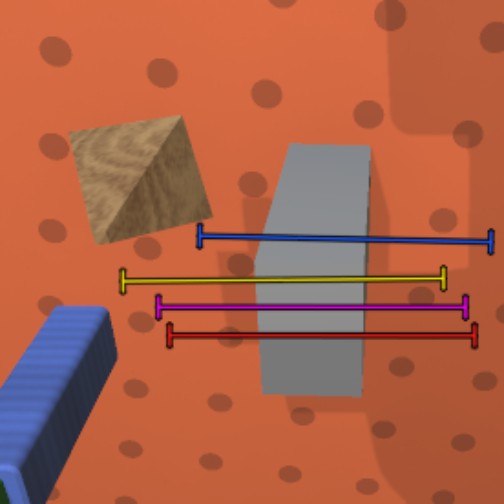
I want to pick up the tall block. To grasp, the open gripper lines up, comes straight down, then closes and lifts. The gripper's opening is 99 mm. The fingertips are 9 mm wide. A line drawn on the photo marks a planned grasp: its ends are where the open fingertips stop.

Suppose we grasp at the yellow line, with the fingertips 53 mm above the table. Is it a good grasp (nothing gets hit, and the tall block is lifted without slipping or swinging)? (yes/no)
yes
